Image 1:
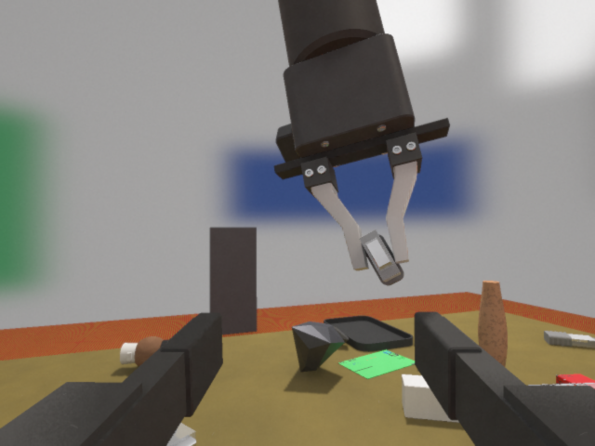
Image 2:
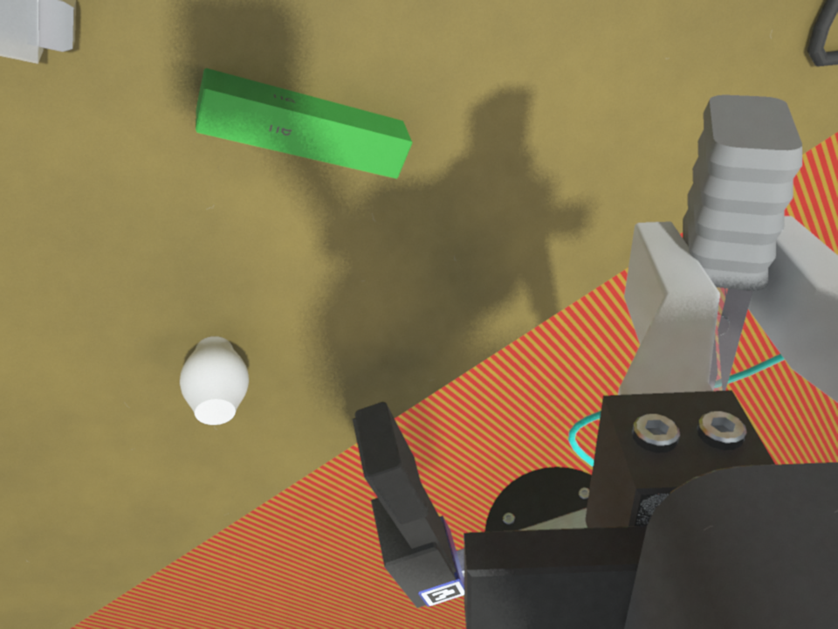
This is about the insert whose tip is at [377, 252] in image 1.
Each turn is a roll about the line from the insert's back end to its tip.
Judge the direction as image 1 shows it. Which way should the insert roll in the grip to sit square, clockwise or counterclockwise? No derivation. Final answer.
Clockwise
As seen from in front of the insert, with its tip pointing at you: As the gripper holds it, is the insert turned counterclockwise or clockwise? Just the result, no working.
Counterclockwise
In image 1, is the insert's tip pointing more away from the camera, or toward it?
Toward
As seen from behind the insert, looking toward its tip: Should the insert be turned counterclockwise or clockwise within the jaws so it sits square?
Counterclockwise
